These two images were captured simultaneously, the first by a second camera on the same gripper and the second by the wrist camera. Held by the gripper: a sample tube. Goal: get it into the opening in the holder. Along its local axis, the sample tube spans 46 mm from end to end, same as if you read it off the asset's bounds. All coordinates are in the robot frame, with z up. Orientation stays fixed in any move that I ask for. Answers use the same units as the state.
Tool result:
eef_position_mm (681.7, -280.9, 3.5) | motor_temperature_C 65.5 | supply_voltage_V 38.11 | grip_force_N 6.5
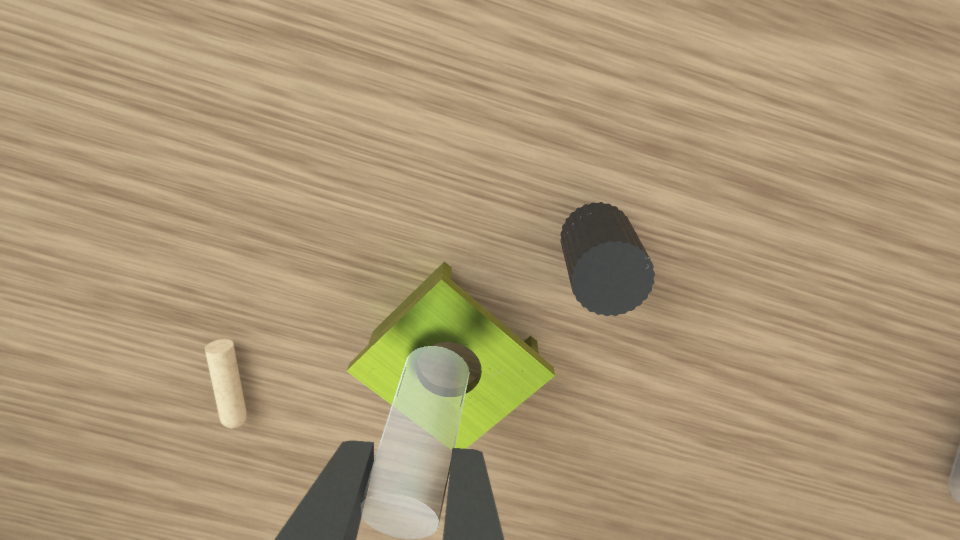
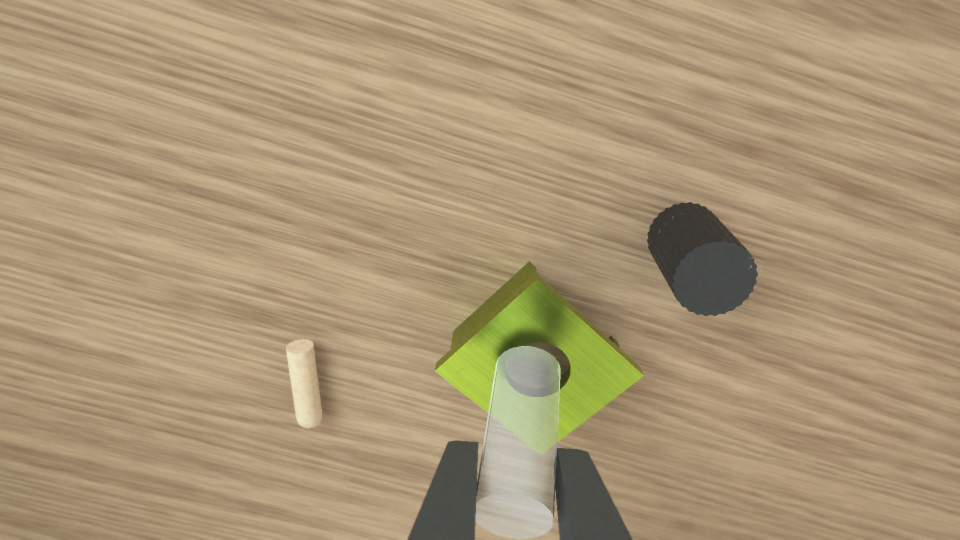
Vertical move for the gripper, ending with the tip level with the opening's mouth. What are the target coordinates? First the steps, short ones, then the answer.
Now at (681.7, -280.9, 3.5)
Move by (0.0, 0.0, -2.2)
x: 681.7 + 0.0 = 681.7
y: -280.9 + 0.0 = -280.9
z: 3.5 - 2.2 = 1.3
So: (681.7, -280.9, 1.3)

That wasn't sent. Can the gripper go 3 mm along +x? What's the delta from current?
(3.0, 0.0, 0.0)
